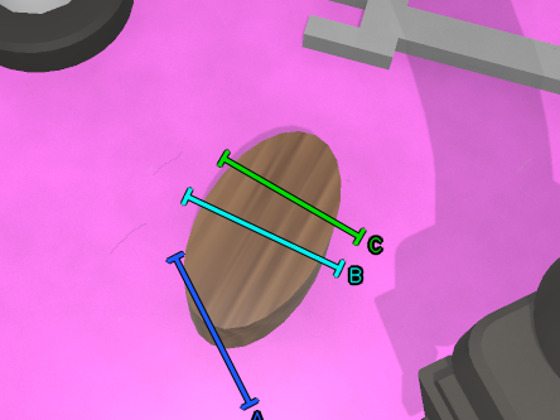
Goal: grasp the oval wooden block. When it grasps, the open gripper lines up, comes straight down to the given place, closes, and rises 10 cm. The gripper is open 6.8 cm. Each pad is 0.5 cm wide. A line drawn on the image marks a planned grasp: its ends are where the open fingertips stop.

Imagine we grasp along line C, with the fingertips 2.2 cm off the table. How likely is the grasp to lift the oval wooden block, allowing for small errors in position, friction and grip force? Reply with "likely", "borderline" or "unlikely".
likely
